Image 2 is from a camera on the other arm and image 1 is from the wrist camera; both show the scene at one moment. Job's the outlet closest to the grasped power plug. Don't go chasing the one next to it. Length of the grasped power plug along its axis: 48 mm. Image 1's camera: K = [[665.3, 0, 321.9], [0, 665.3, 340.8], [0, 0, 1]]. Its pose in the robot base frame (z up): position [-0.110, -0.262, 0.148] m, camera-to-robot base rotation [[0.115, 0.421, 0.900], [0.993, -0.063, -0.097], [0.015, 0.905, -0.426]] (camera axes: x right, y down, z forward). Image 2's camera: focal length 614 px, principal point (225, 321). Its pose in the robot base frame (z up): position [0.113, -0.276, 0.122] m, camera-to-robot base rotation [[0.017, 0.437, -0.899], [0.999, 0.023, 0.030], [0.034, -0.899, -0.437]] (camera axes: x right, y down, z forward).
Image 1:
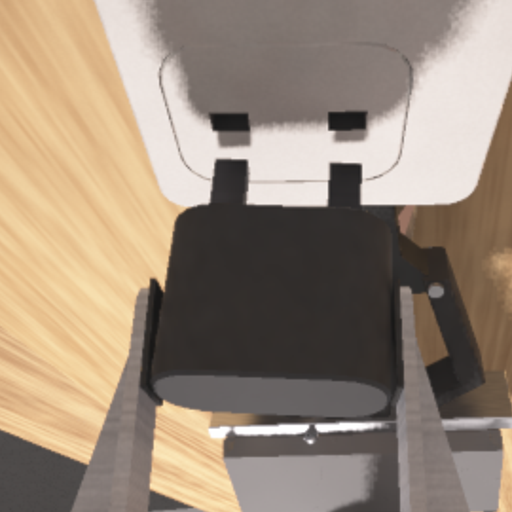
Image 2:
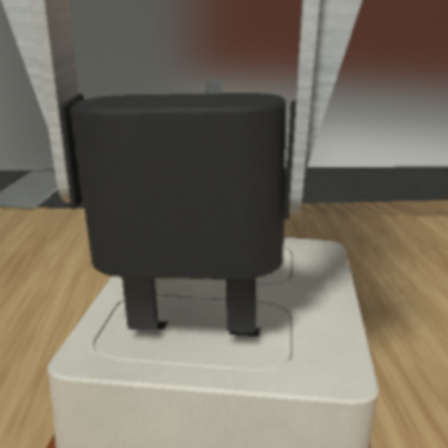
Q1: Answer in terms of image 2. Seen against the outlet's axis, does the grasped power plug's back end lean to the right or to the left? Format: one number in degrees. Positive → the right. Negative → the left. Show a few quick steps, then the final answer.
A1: Leading end at (192, 327)
30 mm back along its center line: (184, 194)
If it were straight, that would be at (193, 193)
The difference has a component of 9.4 px to the left
At about 5.04 px/mm, that's 9.4 / 5.04 = 1.9 mm
Its back end leans asin(1.9 / 30) = 4° that way, so its leading end points to the right
=> -4
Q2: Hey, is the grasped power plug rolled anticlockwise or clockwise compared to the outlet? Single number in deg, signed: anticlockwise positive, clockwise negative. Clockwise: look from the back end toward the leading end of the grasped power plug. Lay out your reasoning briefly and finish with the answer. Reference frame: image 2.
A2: Across its leading end, its midline runs from (129, 326) to (256, 329)
Matched to the outlet, that would run from (129, 326) to (256, 329)
So it's rolled about 0°
=> 0
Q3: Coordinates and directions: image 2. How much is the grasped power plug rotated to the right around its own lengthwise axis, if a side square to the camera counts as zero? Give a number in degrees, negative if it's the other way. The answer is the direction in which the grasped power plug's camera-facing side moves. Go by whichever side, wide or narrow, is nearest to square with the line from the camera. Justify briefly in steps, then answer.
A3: Across its leading end, its midline runs from (129, 326) to (256, 329)
Square to the camera, that would run from (127, 331) to (256, 324)
So it's rolled about 10° to the left
=> -10
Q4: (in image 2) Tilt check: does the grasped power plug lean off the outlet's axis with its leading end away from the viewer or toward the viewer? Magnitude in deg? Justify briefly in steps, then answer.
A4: If it were straight, the grasped power plug would be seen about 63° from end-on
It's seen about 62° from end-on
Its back end leans 63 - 62 = 1° toward the viewer, so its leading end points away from the viewer
=> Away, 1°
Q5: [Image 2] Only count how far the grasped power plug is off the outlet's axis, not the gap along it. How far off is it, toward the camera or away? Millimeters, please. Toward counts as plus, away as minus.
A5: +7.7 mm
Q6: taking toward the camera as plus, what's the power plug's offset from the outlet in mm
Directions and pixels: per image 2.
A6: +7.7 mm
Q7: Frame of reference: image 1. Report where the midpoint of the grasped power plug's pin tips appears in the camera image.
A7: (289, 165)
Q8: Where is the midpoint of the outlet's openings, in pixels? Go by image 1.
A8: (288, 121)
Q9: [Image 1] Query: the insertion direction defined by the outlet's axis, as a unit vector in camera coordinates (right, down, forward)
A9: [-0.02, -0.90, 0.43]
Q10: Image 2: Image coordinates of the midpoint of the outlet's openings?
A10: (198, 327)
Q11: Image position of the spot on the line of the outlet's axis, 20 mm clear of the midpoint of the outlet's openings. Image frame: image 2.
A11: (199, 246)
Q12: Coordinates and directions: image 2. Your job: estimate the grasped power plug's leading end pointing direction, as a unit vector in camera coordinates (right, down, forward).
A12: [0.03, 0.89, 0.46]
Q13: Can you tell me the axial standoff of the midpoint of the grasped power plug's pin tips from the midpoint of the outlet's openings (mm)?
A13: 3.8 mm
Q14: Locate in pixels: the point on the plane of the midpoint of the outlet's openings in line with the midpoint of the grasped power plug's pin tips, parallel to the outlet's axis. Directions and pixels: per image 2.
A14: (192, 343)
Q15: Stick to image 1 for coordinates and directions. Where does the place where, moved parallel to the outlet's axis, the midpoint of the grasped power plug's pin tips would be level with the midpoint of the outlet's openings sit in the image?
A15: (289, 150)
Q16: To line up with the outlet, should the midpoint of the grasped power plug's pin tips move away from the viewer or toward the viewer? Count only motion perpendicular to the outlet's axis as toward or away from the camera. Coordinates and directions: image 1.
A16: Toward
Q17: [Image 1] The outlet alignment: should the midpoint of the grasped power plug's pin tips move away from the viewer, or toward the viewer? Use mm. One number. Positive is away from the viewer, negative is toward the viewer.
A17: -7.8
